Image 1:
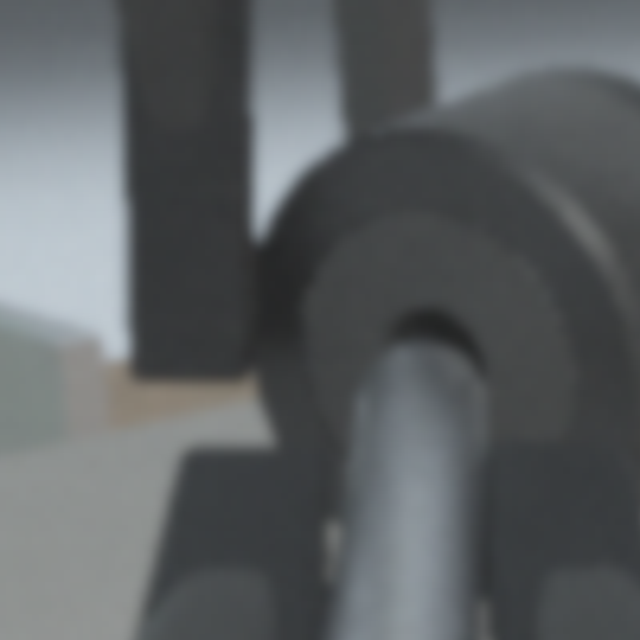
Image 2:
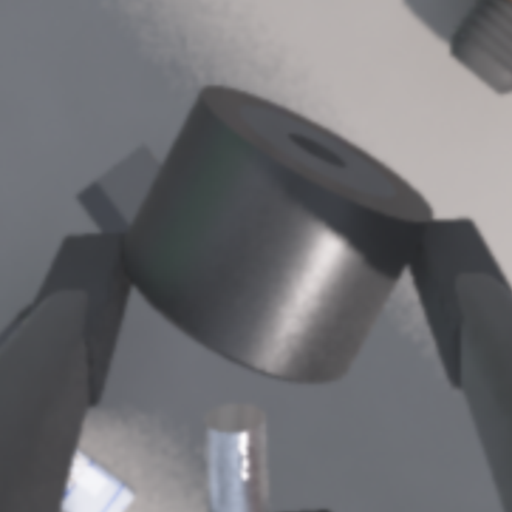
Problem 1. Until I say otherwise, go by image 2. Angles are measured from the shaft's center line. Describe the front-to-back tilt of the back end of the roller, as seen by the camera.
Leaning toward the camera

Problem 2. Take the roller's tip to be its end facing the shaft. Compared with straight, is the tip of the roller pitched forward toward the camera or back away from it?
The tip is pitched back away from the camera.

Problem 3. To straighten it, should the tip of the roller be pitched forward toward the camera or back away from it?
The tip should be pitched forward toward the camera.

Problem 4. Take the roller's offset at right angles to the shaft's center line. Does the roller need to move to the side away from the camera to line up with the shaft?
No

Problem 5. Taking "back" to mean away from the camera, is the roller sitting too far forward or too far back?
too far back

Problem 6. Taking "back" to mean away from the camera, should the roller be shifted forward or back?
forward

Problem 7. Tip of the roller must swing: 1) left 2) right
2
